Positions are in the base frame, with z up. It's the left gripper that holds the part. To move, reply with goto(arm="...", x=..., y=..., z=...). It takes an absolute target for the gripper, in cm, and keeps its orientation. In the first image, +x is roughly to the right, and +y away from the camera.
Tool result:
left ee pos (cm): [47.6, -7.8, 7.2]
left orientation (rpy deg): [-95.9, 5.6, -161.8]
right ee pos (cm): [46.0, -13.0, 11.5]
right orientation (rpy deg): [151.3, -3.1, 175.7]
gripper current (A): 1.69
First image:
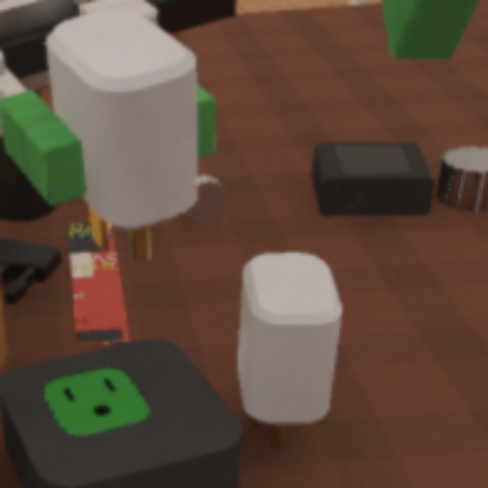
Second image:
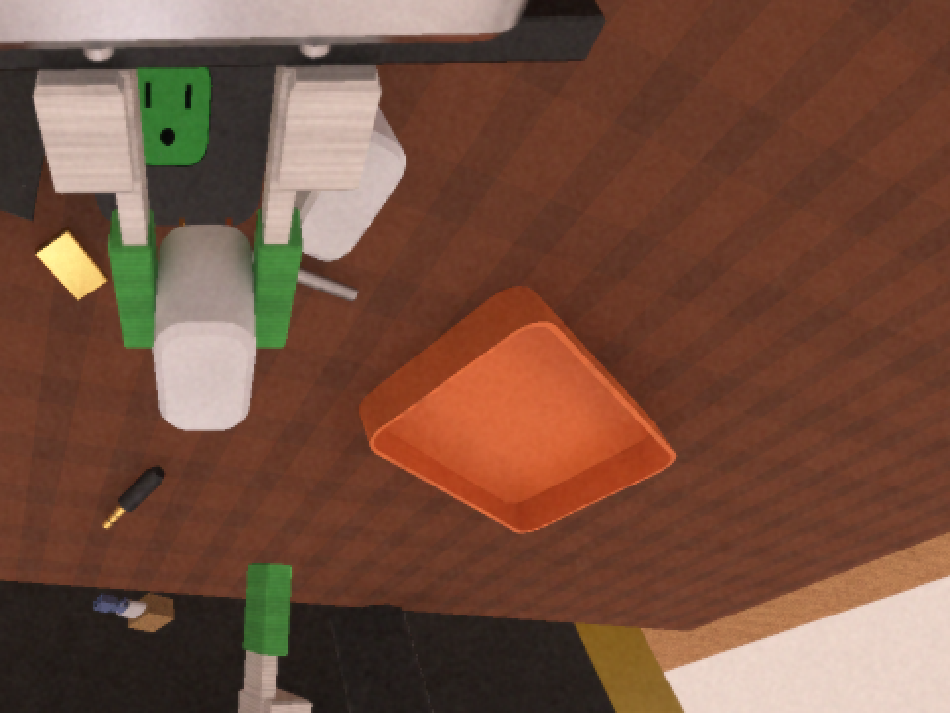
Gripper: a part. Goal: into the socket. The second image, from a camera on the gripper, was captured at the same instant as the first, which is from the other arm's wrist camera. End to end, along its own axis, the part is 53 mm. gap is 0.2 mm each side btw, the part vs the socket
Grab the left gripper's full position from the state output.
[47.6, -7.8, 7.2]
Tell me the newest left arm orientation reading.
[-95.9, 5.6, -161.8]
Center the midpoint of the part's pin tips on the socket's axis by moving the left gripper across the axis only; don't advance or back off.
goto(arm="left", x=46.6, y=-6.9, z=7.2)
